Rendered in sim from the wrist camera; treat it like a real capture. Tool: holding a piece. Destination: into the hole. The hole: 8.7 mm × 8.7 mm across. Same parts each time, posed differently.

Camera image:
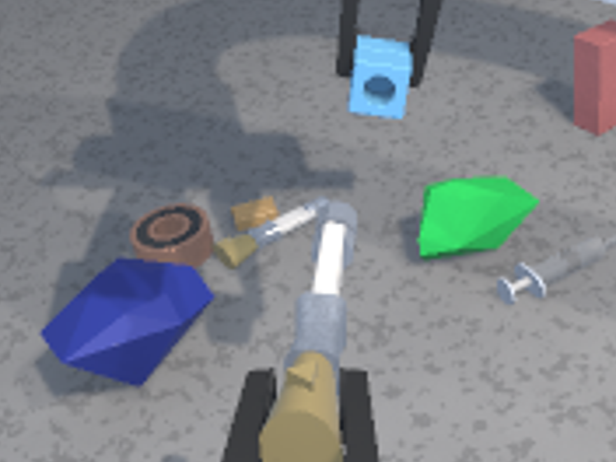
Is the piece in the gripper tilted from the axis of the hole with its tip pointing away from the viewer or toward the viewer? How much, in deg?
4.7° toward

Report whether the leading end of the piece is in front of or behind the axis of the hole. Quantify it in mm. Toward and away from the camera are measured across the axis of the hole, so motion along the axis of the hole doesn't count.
3.0 mm behind

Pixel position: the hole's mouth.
(379, 90)

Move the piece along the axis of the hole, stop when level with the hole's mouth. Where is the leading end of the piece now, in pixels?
(348, 99)

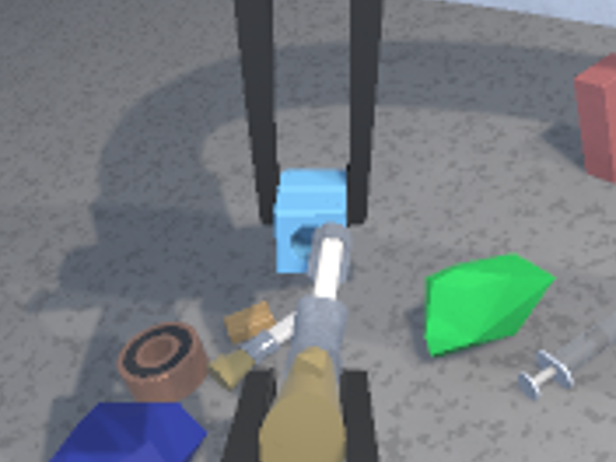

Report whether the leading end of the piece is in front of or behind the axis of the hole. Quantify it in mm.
3.2 mm in front

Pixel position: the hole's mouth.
(310, 244)

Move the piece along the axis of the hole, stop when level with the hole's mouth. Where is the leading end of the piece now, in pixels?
(332, 232)

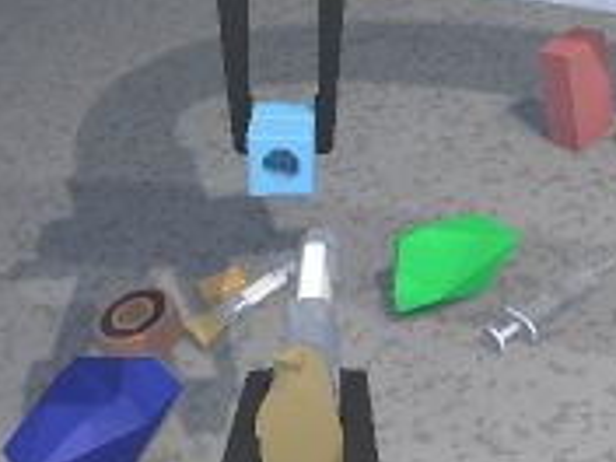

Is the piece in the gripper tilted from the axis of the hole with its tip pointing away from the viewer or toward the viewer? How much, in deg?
1.4° away

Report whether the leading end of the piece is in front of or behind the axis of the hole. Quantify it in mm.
7.1 mm behind

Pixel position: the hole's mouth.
(280, 166)

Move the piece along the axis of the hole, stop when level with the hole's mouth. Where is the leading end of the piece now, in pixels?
(320, 196)

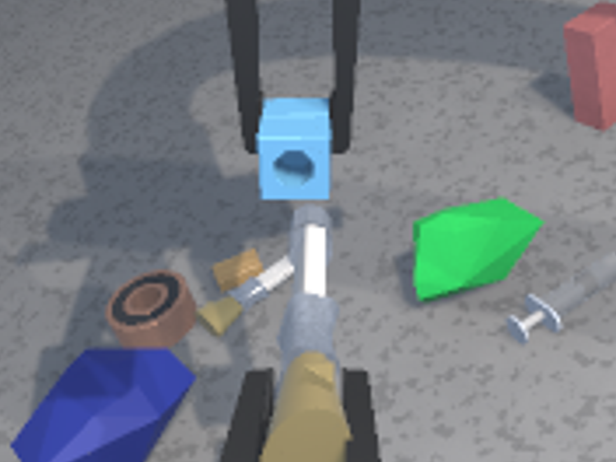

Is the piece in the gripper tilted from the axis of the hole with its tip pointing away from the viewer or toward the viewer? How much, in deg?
3.0° toward

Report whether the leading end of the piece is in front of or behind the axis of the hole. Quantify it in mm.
6.9 mm behind

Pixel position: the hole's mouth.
(293, 169)

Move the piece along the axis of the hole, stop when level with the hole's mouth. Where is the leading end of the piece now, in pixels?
(312, 198)

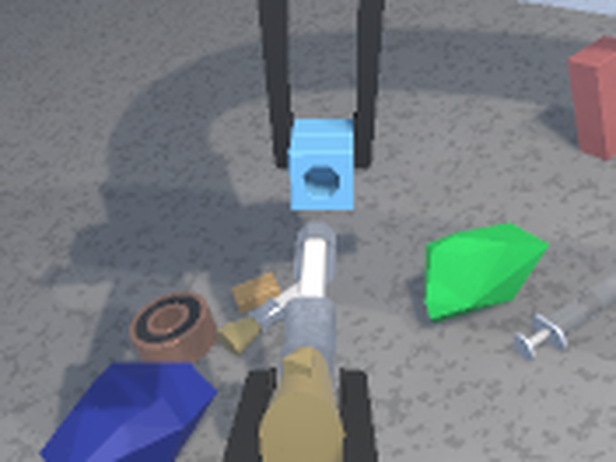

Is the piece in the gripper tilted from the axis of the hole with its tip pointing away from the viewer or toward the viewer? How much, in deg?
0.0°

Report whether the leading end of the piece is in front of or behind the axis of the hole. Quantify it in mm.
0.0 mm

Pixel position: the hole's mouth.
(321, 182)

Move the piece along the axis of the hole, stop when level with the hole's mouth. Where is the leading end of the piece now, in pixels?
(321, 182)
